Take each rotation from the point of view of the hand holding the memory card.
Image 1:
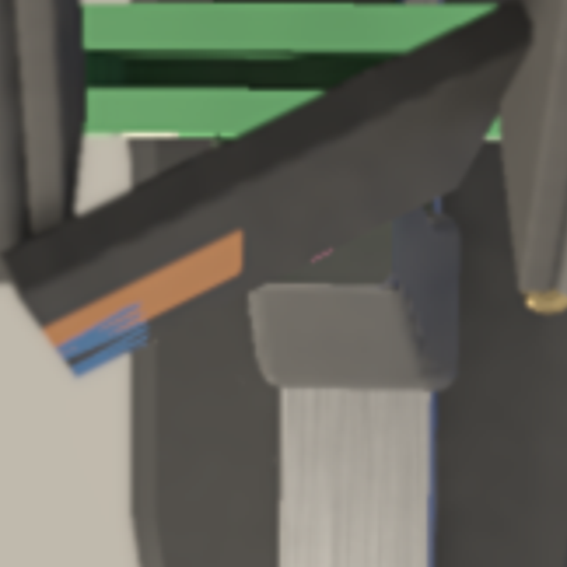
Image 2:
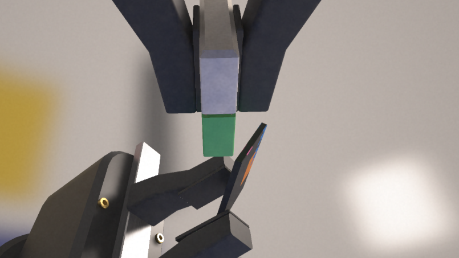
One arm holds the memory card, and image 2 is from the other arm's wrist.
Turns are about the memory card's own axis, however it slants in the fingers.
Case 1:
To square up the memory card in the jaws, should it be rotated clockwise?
yes
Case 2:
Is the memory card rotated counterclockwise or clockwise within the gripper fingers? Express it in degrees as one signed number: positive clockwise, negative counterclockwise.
-28.2
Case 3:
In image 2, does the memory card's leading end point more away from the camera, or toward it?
toward
